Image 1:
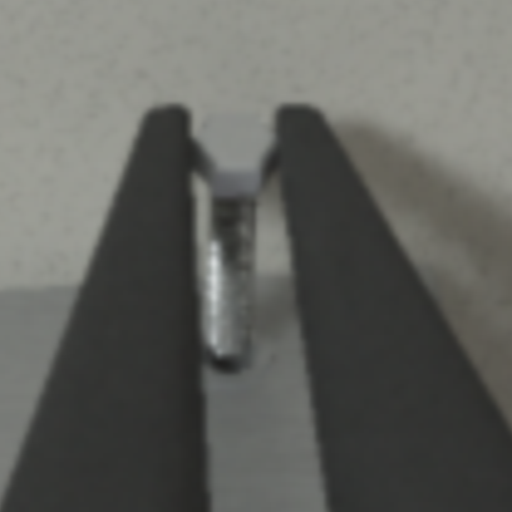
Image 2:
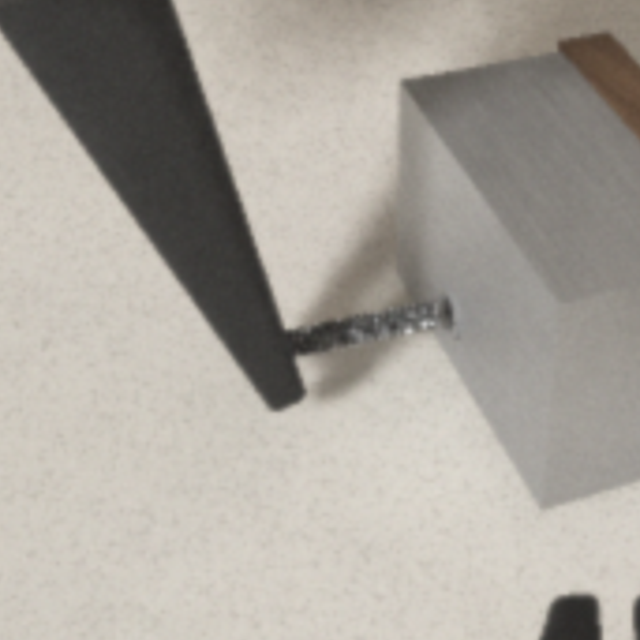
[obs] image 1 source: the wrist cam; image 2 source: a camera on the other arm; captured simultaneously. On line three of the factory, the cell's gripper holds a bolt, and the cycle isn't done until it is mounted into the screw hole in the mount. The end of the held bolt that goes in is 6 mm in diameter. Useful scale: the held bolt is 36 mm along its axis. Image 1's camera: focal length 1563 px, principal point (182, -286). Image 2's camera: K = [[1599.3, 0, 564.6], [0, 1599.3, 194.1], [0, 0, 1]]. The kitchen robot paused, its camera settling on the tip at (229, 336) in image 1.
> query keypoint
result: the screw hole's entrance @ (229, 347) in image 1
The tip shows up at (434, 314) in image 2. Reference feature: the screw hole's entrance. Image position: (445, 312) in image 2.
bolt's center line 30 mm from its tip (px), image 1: (234, 172)
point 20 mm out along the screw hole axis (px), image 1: (228, 240)
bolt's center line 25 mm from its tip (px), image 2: (308, 340)
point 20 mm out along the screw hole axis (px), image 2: (347, 335)
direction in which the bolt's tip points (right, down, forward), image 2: [0.91, -0.17, 0.38]
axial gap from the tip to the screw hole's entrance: 2.4 mm
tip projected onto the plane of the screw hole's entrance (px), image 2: (445, 311)
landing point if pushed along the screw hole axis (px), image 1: (229, 348)
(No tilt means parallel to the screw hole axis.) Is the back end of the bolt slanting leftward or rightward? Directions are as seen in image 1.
It slants rightward.
